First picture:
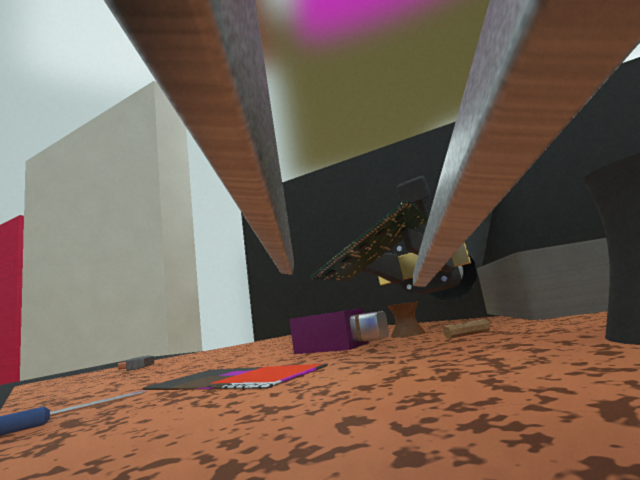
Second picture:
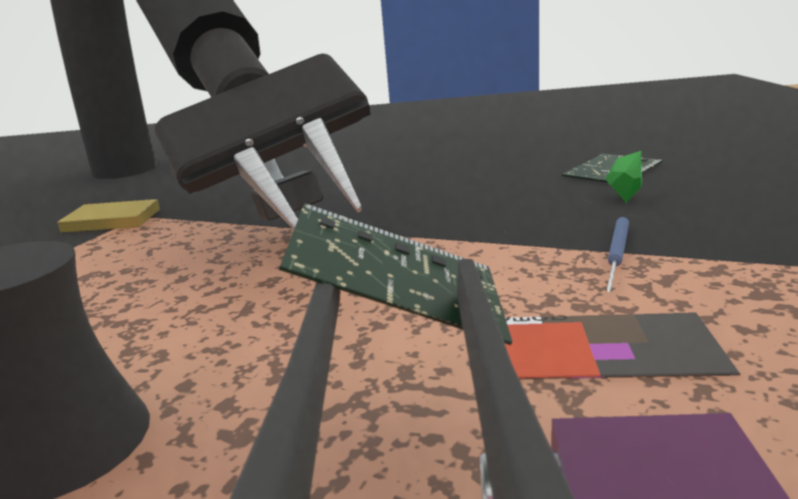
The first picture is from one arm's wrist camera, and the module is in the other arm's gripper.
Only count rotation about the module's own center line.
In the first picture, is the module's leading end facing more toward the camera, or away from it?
Toward
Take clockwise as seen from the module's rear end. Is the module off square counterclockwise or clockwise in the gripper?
Clockwise
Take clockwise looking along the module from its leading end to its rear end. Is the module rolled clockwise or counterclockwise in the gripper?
Counterclockwise
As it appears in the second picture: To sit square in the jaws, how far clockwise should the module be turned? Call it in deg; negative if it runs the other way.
-21
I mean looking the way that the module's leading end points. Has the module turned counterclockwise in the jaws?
No
